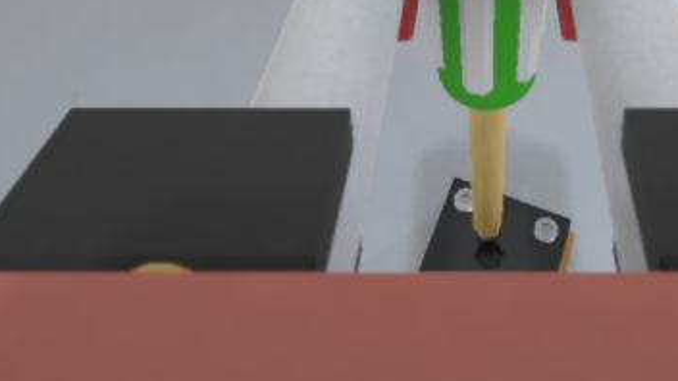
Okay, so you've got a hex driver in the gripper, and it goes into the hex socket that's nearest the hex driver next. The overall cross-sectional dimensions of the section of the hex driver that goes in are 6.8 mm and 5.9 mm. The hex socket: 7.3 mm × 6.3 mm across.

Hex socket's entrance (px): (489, 254)
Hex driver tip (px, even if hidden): (487, 225)
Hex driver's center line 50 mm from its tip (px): (487, 133)

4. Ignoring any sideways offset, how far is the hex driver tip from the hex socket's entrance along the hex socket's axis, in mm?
Unclear from nearly end-on: roughly 7 to 31 mm. A look from the side would settle it.
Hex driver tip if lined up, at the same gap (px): (487, 230)
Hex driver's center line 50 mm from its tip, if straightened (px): (482, 150)
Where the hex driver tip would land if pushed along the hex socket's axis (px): (489, 249)

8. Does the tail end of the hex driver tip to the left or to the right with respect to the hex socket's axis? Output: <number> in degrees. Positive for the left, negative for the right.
-1

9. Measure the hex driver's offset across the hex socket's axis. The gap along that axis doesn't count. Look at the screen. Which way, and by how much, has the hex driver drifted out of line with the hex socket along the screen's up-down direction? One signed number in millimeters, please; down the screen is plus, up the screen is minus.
-1 mm

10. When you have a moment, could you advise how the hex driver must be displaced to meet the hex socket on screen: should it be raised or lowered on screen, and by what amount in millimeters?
Lowered, 1 mm

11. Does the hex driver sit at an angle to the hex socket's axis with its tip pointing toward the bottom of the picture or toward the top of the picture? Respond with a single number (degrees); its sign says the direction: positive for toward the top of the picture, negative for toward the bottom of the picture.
-4

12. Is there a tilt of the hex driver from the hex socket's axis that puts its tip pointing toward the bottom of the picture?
Yes
